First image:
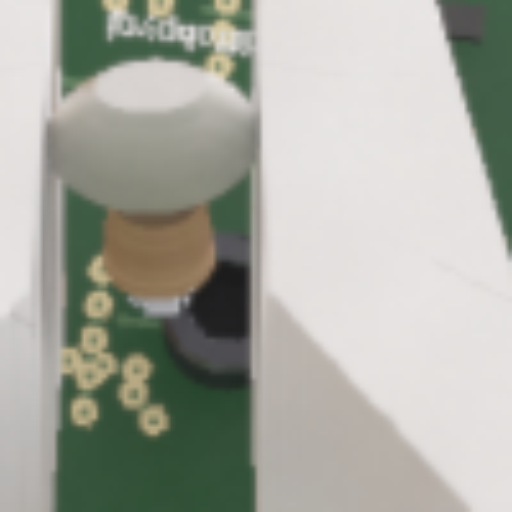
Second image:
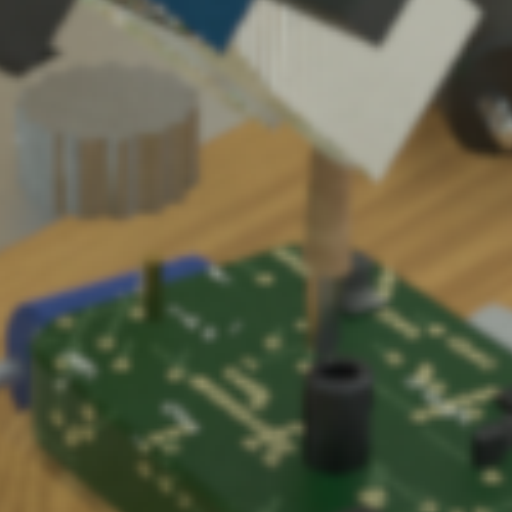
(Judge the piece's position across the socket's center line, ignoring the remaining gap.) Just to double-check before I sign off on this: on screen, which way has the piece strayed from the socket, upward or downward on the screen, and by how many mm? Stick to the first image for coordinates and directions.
Upward, 1 mm
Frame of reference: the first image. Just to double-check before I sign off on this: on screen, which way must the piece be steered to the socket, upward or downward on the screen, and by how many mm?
Downward, 1 mm
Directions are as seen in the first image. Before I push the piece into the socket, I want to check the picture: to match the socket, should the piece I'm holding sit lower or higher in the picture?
lower
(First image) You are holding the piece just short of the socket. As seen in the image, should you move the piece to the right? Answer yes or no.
Yes
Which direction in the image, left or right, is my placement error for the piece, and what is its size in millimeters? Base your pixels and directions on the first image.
Left, 4 mm
